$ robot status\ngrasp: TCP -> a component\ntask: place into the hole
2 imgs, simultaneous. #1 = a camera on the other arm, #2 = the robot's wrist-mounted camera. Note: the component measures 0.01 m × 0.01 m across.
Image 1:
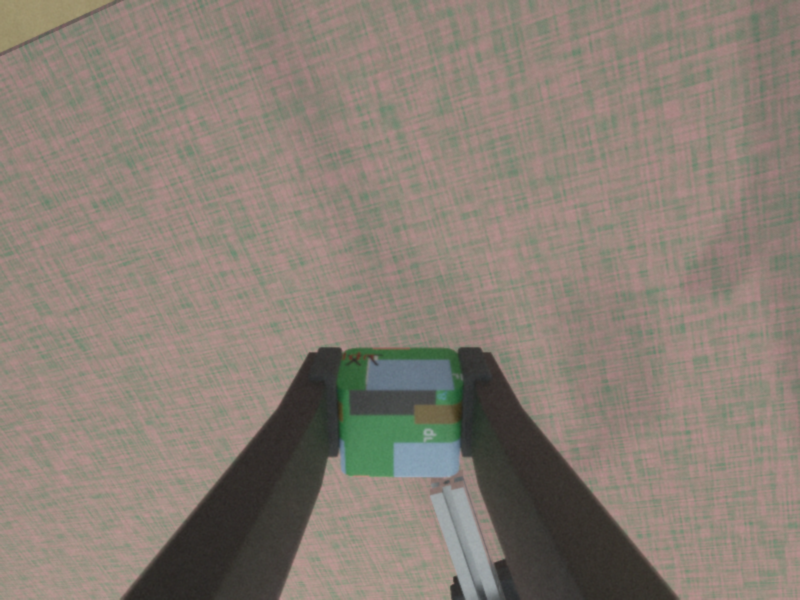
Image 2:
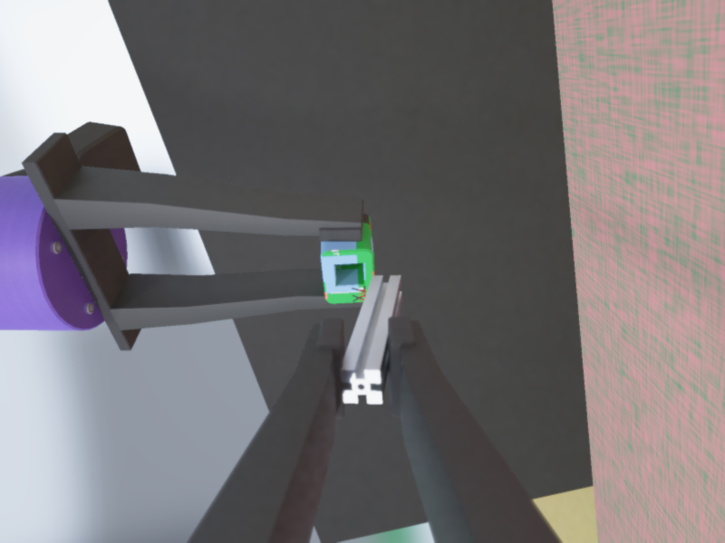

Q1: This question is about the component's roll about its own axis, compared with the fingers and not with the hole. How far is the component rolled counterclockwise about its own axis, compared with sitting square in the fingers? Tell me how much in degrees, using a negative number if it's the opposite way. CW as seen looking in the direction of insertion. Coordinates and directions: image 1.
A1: 3
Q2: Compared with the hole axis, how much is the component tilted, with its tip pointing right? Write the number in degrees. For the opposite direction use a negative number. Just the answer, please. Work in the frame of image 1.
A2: -19
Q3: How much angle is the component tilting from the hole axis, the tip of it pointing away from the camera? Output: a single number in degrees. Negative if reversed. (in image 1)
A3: 10
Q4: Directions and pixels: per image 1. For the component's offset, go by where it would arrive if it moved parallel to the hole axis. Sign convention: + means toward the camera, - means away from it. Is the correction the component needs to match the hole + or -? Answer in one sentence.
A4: The correction is +.
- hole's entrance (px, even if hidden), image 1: [406, 450]
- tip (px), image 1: [446, 482]
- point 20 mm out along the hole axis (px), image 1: [406, 511]
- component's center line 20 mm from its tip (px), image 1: [466, 540]
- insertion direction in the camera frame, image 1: [0.00, -0.93, -0.38]
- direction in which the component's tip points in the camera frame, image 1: [-0.31, -0.93, -0.18]
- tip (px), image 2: [387, 288]
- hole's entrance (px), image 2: [349, 275]
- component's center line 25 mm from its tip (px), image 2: [378, 321]
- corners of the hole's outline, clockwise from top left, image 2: [334, 265], [363, 263], [364, 284], [336, 286]
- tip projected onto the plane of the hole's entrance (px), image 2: [383, 250]
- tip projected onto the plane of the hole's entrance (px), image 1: [449, 420]
